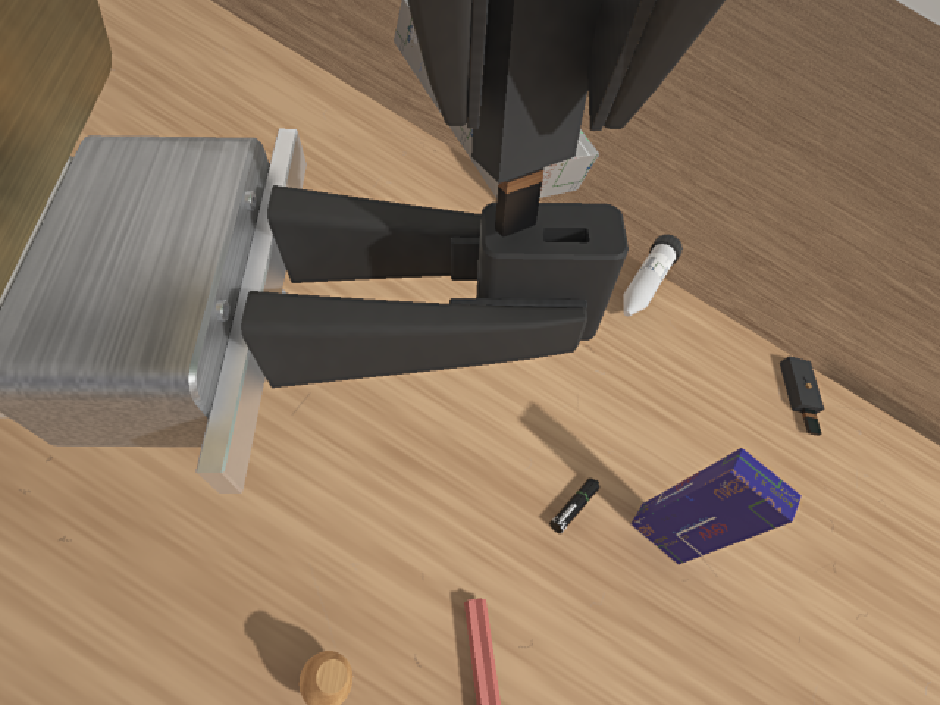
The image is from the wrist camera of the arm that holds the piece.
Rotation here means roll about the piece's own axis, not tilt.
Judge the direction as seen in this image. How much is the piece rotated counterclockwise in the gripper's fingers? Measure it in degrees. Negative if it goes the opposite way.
31

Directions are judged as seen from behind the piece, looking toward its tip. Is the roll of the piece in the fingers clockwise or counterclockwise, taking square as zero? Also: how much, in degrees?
counterclockwise, 31°

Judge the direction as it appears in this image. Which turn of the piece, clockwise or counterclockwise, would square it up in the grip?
clockwise

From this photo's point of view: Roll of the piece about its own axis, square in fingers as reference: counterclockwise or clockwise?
counterclockwise
